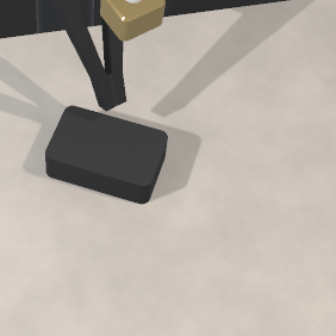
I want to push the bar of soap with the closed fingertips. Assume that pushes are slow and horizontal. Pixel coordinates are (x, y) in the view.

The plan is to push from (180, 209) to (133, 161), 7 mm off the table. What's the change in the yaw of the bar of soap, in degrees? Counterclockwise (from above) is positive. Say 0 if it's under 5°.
8
